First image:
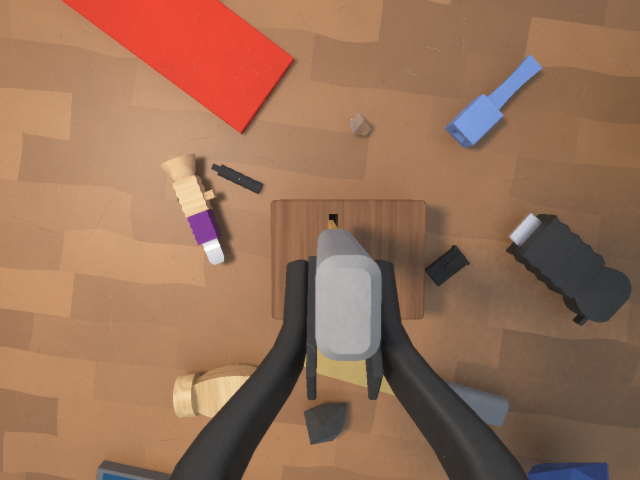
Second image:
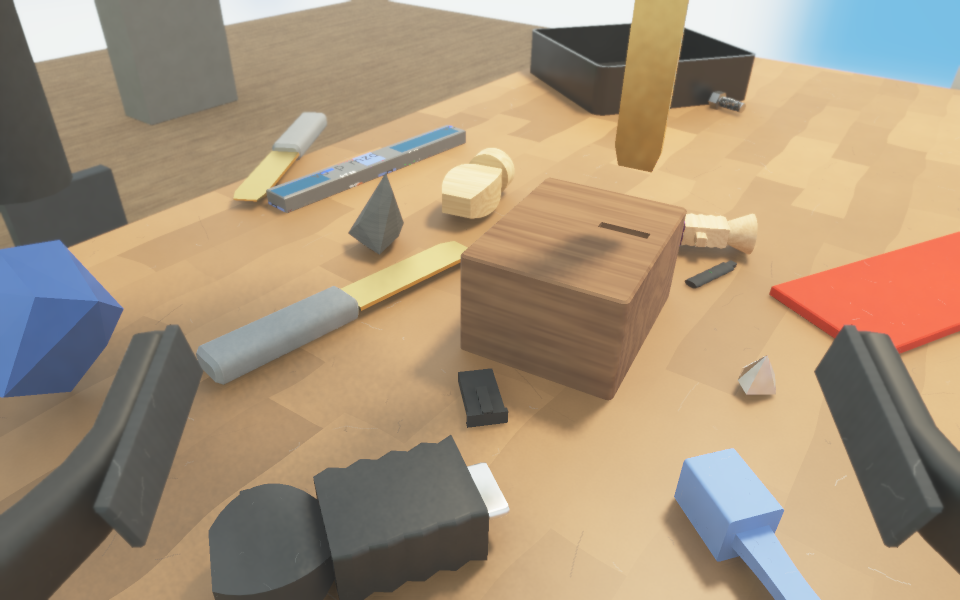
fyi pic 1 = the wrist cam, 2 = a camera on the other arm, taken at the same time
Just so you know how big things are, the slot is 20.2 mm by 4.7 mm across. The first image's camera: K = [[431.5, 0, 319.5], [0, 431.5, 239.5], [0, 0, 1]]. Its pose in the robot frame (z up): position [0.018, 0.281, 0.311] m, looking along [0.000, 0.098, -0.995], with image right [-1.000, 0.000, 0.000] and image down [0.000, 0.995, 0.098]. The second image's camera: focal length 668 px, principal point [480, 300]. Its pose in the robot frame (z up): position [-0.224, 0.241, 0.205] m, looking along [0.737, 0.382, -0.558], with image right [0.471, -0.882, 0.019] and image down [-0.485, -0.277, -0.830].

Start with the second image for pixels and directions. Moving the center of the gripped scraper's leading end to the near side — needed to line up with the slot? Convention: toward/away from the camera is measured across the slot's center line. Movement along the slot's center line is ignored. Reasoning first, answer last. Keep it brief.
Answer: Tip at [635, 168], slot at [623, 230]
Gap along the axis ≈ 25.1 mm
Pushed straight in, it lands at [625, 227]
Its miss has a component of 2.7 px to the far side
Scale that way ≈ 1.15 px/mm
Offset = 2.7 / 1.15 = 2.3 mm
Answer: Yes

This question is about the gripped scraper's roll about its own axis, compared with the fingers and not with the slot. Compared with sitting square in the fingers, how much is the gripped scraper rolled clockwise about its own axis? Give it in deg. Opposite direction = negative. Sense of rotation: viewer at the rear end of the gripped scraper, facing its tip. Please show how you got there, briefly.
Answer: Across its tip, its midline runs from [618, 165] to [651, 172]
Square in the fingers, that would run from [618, 165] to [651, 172]
So it's rolled about 0°
Answer: 0

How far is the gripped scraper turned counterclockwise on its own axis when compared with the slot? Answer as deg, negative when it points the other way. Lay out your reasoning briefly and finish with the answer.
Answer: Across its tip, its midline runs from [618, 165] to [651, 172]
Matched to the slot, that would run from [618, 165] to [651, 172]
So it's rolled about 0°
Answer: 0

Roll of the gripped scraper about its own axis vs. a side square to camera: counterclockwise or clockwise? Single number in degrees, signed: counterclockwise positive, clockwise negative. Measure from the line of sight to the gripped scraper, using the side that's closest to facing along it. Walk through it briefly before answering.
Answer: Across its tip, its midline runs from [618, 165] to [651, 172]
Square to the camera, that would run from [617, 166] to [652, 170]
So it's rolled about 14° clockwise
Answer: -14

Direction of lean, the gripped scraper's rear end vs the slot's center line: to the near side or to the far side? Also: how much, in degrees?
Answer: 0°
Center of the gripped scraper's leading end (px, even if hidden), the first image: [330, 237]
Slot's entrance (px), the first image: [333, 233]
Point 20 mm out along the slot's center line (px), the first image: [334, 236]
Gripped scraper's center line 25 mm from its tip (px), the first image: [331, 242]
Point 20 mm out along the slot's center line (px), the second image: [631, 183]
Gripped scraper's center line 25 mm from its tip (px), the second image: [645, 102]
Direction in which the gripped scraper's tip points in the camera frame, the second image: [-0.02, 0.83, 0.56]
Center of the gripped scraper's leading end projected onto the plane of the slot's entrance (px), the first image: [329, 233]
